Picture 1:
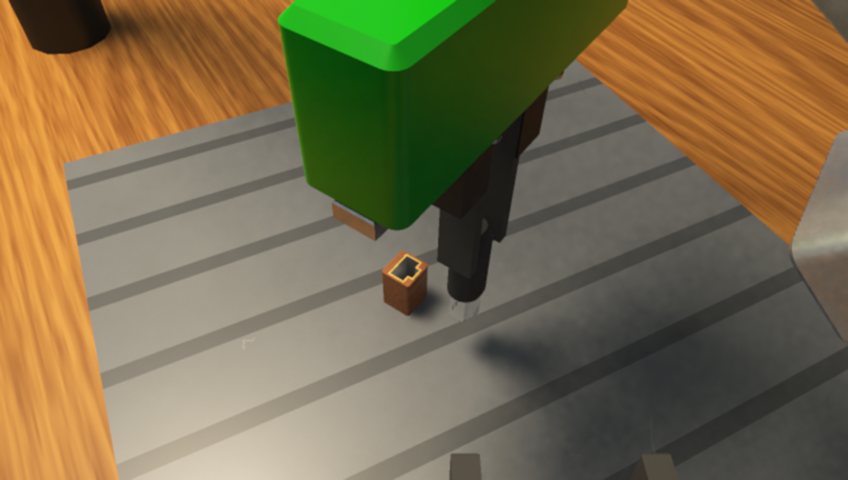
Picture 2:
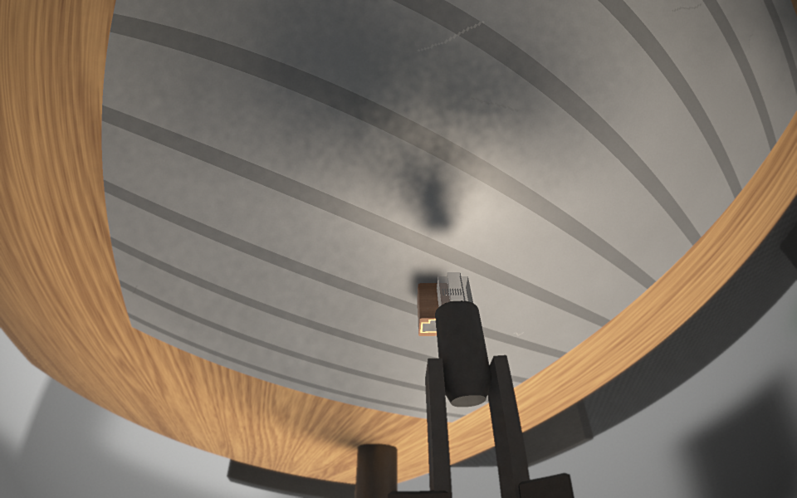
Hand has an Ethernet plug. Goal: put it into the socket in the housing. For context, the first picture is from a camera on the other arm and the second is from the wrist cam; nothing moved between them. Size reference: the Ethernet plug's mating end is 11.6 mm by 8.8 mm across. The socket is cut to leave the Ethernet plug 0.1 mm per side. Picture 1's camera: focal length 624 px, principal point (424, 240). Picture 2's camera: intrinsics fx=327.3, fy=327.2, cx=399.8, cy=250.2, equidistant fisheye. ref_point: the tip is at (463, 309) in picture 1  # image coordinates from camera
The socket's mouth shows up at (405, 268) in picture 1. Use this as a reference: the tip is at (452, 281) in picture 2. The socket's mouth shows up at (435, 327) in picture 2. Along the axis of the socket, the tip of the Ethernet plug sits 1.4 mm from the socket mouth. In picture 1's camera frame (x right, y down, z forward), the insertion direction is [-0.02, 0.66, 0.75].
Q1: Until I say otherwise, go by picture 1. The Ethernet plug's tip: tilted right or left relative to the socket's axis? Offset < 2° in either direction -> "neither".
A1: neither

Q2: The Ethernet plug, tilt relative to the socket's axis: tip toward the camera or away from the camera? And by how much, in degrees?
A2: 0°

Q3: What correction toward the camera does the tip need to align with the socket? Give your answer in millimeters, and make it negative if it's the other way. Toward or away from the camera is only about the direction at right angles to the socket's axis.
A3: -21
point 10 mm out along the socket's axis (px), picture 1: (404, 253)
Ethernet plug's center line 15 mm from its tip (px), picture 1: (466, 286)
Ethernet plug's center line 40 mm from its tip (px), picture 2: (465, 373)
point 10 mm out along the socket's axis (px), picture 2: (436, 345)
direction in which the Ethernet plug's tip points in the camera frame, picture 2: [0.00, -0.66, 0.76]
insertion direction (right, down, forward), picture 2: [0.00, -0.66, 0.76]
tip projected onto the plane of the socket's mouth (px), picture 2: (451, 279)
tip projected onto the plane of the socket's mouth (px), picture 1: (463, 311)

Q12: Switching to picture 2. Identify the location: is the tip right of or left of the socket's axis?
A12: right

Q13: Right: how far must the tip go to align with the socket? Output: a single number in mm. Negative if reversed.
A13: -9

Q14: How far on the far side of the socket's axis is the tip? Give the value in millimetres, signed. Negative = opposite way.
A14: -31
